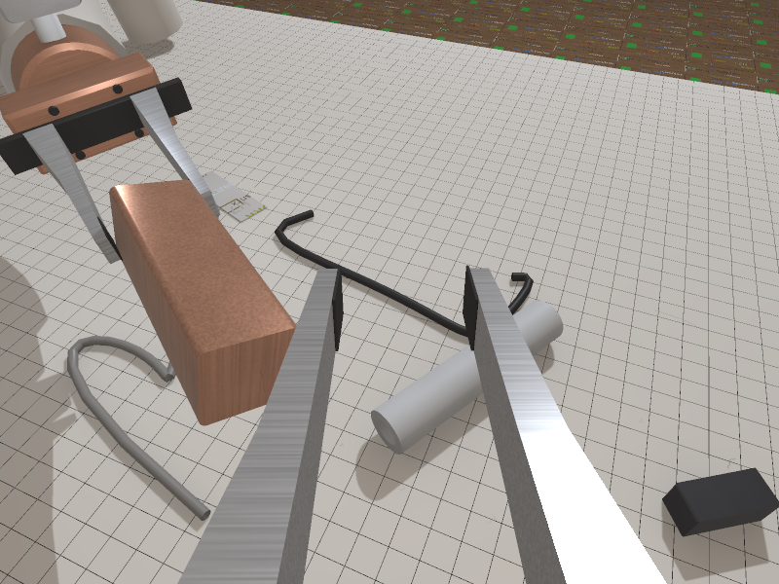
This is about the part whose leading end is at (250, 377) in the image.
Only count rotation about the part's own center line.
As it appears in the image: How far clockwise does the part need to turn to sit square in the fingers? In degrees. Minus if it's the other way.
-20

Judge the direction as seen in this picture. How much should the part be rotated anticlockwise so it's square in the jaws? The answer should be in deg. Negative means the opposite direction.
+20

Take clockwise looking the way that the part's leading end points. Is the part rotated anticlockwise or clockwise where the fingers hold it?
anticlockwise

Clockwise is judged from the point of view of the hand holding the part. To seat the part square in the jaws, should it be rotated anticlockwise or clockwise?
clockwise
